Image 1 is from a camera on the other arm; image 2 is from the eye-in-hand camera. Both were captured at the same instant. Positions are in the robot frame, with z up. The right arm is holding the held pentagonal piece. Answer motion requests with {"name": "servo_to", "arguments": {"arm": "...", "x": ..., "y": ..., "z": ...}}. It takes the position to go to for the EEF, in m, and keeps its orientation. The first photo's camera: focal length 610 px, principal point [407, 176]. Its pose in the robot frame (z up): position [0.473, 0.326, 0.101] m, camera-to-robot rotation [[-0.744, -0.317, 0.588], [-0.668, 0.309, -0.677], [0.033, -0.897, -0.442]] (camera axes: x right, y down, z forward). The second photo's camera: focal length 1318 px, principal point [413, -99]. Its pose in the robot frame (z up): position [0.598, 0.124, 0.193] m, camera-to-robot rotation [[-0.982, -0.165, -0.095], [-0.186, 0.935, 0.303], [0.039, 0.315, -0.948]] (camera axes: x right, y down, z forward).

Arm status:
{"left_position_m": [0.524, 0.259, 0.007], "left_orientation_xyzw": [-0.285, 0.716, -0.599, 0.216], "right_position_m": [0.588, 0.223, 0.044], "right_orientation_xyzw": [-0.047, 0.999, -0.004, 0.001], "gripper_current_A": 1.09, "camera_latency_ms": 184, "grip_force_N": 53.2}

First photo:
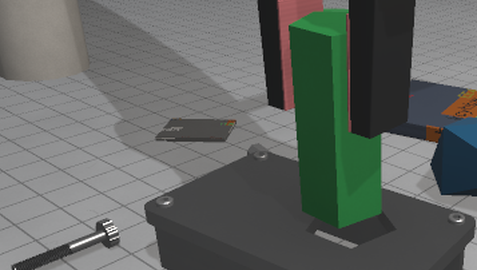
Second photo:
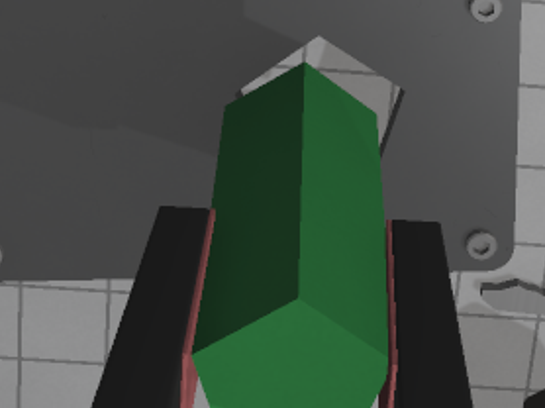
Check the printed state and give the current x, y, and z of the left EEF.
[0.524, 0.259, 0.007]

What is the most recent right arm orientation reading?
[-0.047, 0.999, -0.004, 0.001]

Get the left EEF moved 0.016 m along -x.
{"name": "servo_to", "arguments": {"arm": "left", "x": 0.508, "y": 0.259, "z": 0.007}}
